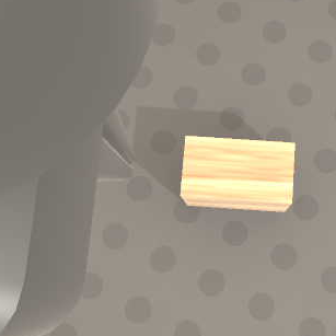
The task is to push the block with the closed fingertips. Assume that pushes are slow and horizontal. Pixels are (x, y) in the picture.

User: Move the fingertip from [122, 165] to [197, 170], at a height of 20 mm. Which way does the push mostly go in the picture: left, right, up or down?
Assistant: right

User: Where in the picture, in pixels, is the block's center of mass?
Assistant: [237, 176]

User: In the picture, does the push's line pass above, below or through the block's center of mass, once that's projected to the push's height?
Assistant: Through it

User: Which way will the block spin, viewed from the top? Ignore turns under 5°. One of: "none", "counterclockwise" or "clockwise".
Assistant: none
